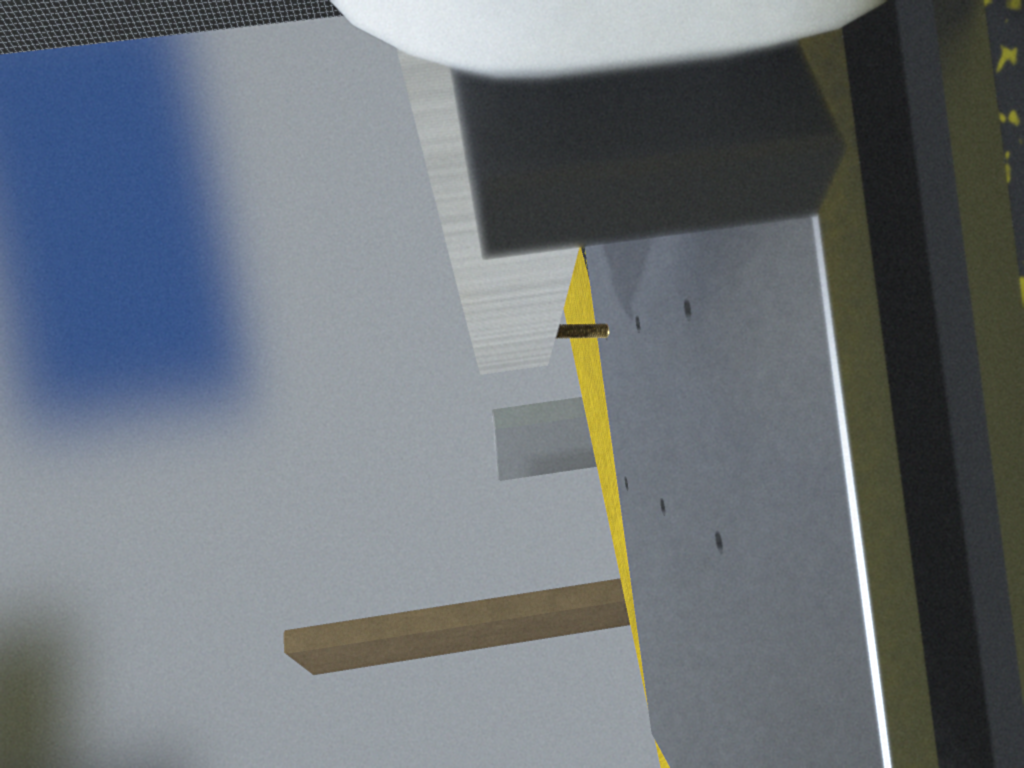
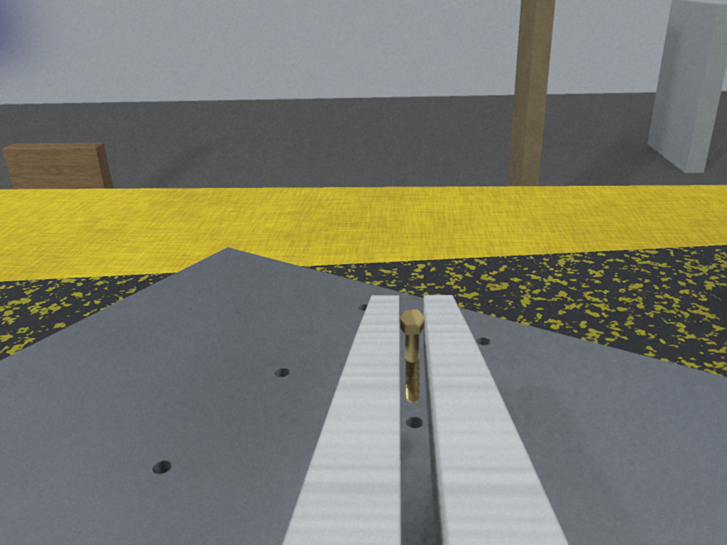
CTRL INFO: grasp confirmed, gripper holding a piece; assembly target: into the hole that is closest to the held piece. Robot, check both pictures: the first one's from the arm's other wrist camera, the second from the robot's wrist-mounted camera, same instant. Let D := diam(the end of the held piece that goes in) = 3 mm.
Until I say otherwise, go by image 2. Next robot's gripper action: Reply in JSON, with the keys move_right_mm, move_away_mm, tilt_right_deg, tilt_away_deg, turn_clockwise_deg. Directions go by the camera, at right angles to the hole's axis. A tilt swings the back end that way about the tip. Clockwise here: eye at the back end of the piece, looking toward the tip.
{"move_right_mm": 0.4, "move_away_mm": -0.3, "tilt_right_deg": 1, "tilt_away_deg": 14, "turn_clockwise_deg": 0}
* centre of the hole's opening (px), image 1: [637, 323]
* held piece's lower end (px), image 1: [606, 330]
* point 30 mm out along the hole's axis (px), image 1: [490, 343]
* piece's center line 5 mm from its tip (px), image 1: [583, 331]
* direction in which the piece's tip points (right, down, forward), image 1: [0.96, -0.03, 0.27]
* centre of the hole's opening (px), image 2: [414, 422]
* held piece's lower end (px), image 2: [412, 397]
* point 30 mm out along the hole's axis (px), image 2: [415, 301]
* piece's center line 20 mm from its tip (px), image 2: [412, 331]
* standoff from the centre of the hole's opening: 6 mm
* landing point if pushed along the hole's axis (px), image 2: [412, 421]
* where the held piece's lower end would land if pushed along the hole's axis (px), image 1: [638, 326]
